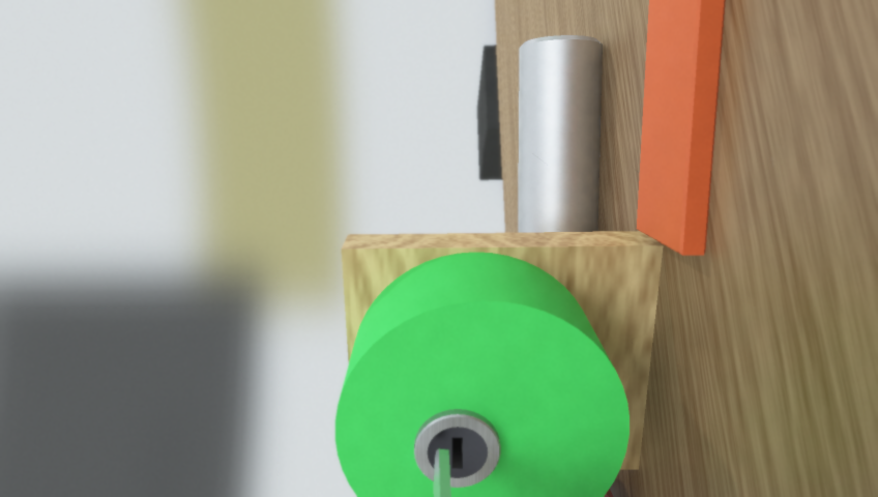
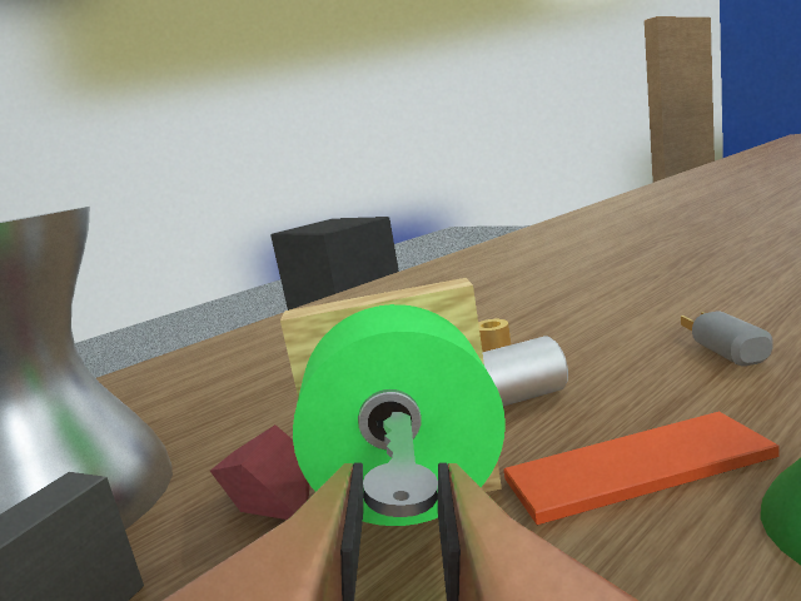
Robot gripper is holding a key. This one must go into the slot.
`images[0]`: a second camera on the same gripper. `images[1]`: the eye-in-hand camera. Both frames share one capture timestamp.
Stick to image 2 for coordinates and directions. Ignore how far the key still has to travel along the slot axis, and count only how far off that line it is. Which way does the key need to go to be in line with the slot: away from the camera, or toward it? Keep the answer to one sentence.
It needs to go away from the camera.
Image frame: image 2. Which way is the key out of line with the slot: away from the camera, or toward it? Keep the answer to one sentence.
It is out of line toward the camera.
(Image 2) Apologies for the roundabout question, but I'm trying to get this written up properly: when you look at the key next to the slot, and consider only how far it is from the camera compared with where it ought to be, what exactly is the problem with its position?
It's too close to the camera
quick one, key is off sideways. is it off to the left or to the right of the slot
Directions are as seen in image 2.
to the right
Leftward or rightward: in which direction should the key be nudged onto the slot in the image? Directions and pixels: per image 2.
Leftward
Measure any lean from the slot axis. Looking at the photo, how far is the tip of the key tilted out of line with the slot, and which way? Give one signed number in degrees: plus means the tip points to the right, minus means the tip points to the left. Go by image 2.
3°
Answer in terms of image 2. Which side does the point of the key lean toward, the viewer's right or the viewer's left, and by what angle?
The viewer's right, 3°
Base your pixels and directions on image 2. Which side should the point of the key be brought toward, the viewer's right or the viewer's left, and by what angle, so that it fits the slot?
The viewer's left, 3°
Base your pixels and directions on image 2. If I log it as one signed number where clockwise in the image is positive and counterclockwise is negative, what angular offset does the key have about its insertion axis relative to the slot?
10°
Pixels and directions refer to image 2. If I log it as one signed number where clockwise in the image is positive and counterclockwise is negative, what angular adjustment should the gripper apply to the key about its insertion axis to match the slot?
-10°
